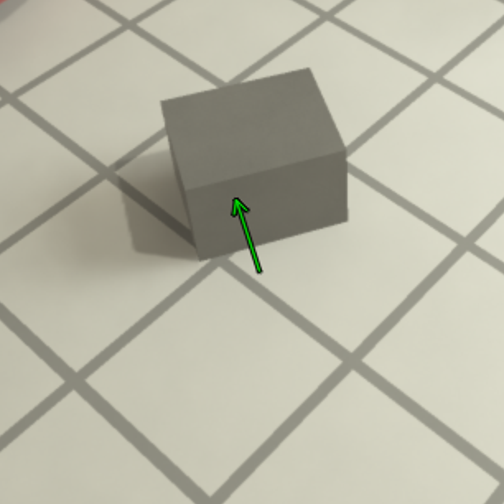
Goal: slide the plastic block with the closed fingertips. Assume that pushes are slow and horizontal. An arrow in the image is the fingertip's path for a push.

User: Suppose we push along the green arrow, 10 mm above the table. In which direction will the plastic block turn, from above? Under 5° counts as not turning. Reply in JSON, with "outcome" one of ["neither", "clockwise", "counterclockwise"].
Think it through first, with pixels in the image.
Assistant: The push goes from [259, 271] to [236, 199].
In the image, it goes mostly up.
The center of mass is at [255, 162]. Projected to the push's height, it's at [257, 177].
The push's line passes left of the center of mass.
Pushing up, left of the center of mass, turns it clockwise.
Answer: {"outcome": "clockwise"}
